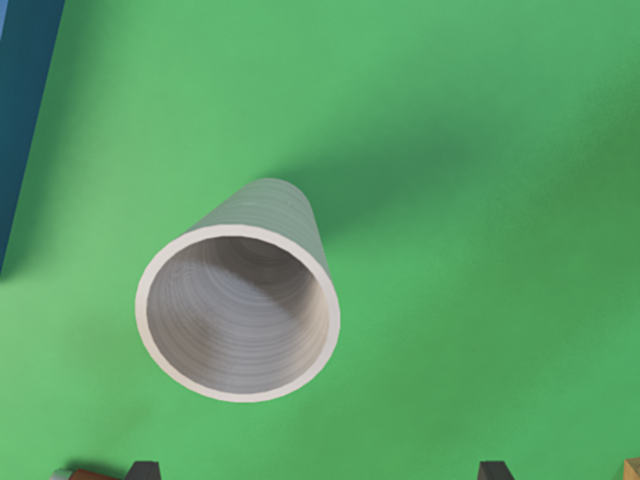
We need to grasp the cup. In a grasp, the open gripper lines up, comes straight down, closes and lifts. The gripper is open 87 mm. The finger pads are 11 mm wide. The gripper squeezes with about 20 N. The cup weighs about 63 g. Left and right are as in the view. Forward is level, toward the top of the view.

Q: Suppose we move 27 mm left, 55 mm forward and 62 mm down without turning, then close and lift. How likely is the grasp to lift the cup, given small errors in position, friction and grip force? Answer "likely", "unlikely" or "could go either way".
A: unlikely

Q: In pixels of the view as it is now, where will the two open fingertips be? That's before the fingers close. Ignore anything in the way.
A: (124, 215) and (365, 215)
